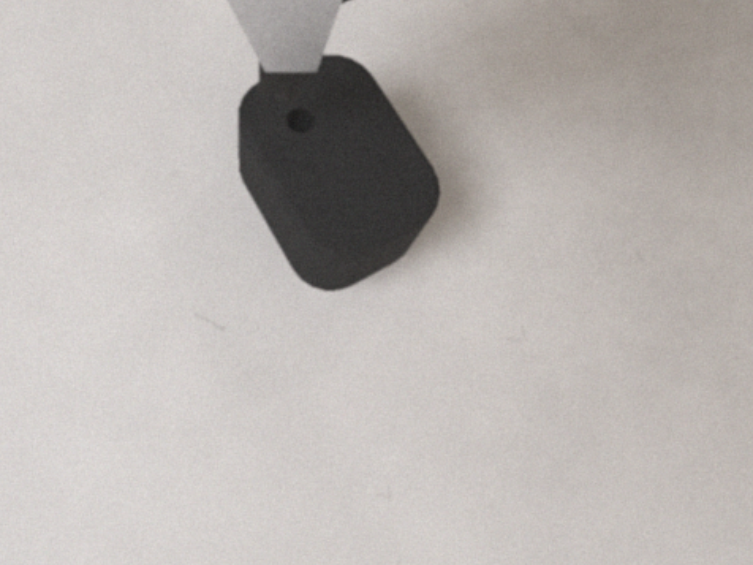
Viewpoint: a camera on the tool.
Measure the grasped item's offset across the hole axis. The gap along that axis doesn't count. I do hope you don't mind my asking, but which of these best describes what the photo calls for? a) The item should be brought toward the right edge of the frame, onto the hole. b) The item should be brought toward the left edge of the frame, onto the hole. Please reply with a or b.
a
